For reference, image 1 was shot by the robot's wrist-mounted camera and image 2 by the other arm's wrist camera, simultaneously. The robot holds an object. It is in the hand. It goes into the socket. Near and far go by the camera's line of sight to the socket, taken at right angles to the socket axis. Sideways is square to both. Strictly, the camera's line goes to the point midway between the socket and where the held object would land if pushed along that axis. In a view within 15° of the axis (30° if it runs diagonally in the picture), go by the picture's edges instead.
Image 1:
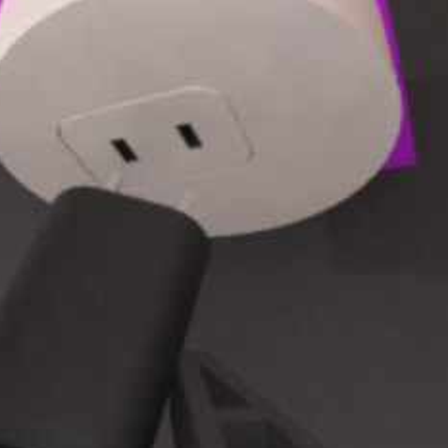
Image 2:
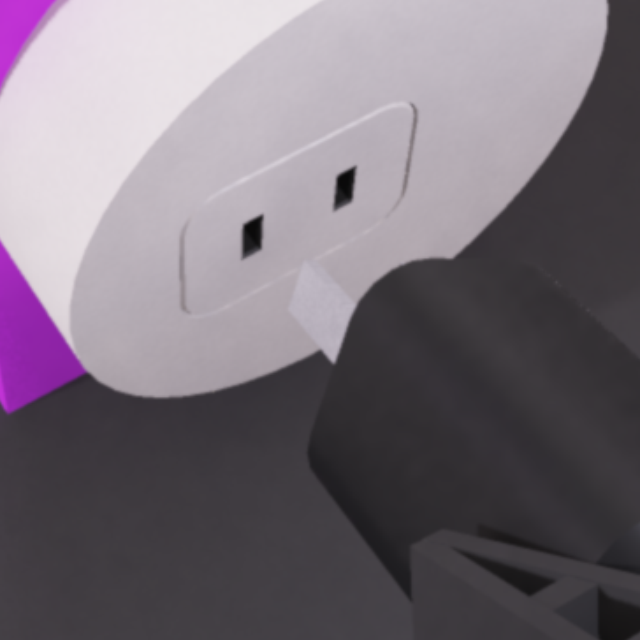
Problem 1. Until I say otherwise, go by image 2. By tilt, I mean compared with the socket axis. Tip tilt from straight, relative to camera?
22° away from the camera.
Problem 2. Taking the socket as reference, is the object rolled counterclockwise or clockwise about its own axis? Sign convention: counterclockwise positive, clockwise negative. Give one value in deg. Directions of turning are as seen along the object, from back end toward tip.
-28
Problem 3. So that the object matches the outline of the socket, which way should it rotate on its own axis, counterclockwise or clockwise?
Counterclockwise
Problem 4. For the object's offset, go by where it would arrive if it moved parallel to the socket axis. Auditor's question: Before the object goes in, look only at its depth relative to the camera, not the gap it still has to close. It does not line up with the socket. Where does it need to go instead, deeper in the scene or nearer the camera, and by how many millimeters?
Deeper in the scene, 0.7 mm
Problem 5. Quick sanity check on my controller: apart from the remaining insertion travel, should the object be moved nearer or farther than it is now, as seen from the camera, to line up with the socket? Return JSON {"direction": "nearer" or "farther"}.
{"direction": "farther"}
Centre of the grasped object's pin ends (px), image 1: x=151, y=193
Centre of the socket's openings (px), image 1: x=156, y=143
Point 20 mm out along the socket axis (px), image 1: x=155, y=238
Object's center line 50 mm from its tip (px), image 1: x=60, y=424
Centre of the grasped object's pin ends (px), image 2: x=348, y=284
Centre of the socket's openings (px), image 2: x=298, y=212
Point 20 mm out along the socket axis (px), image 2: x=399, y=342
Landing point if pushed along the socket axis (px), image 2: x=294, y=213
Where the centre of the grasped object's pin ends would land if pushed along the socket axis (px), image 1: x=152, y=142
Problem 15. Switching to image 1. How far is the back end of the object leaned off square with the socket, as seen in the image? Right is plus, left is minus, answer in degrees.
-13°
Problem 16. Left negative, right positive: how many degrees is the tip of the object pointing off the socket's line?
13°
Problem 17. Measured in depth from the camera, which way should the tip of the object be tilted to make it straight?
Toward the camera
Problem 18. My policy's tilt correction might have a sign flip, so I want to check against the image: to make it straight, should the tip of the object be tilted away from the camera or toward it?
The tip should be tilted toward the camera.
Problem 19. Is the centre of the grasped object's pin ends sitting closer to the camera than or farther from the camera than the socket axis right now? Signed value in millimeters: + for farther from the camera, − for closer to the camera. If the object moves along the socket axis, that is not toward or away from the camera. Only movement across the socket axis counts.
-0.2
